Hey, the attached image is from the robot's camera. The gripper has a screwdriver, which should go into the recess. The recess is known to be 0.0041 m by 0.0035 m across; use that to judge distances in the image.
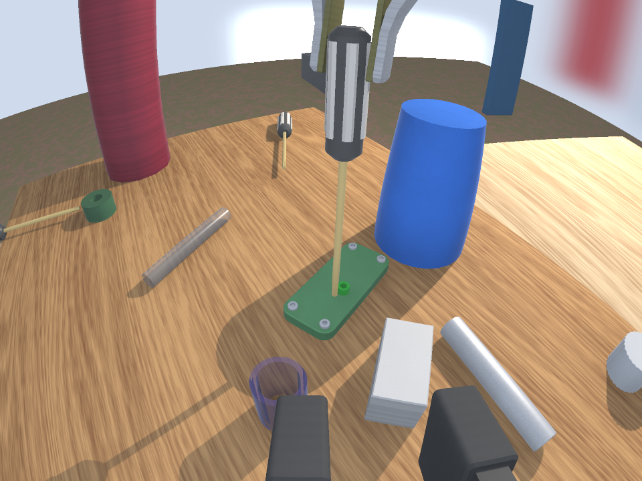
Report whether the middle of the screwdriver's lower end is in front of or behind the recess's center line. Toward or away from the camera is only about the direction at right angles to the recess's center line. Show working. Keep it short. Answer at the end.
Tip at [334, 294], recess at [343, 285]
Gap along the axis ≈ 0.2 mm
Pushed straight in, it lands at [334, 294]
Its miss has a component of 9.7 px toward the viewer
Scale that way ≈ 1.34 px/mm
Offset = 9.7 / 1.34 = 7.2 mm
Answer: in front
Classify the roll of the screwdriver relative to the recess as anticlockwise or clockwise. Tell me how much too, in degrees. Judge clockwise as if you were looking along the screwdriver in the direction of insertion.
Can't tell exactly from this view: somewhere between 5° clockwise and 46° anticlockwise. A closer look or another angle would help.
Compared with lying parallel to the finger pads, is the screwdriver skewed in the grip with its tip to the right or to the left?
right
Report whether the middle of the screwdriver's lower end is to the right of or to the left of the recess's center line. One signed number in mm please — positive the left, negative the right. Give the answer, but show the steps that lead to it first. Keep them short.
Tip at [334, 294], recess at [343, 285]
Gap along the axis ≈ 0.2 mm
Pushed straight in, it lands at [334, 294]
Its miss has a component of 8.4 px to the left
Scale that way ≈ 1.85 px/mm
Offset = 8.4 / 1.85 = 4.5 mm
Answer: 4.5
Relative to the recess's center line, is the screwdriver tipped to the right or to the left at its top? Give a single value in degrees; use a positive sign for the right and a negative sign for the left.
0
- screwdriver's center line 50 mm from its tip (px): [339, 218]
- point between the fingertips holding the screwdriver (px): [349, 75]
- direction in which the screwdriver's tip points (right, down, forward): [-0.02, 0.78, 0.63]
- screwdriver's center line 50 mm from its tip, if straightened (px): [339, 218]
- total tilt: 0°
